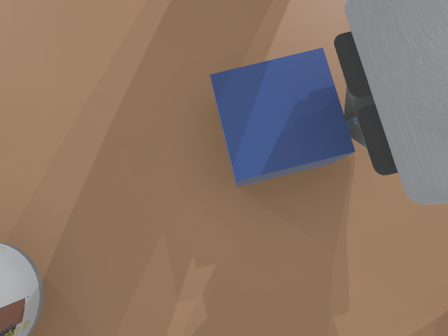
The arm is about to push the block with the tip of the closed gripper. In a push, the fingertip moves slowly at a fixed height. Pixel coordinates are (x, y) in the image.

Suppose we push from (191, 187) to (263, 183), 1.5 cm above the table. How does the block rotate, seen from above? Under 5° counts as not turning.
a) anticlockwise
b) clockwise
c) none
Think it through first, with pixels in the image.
In the image, it goes mostly right.
The center of mass is at (276, 122). Projected to the push's height, it's at (274, 126).
The push's line passes below the center of mass.
Pushing right, below the center of mass, turns it counterclockwise.
Answer: a
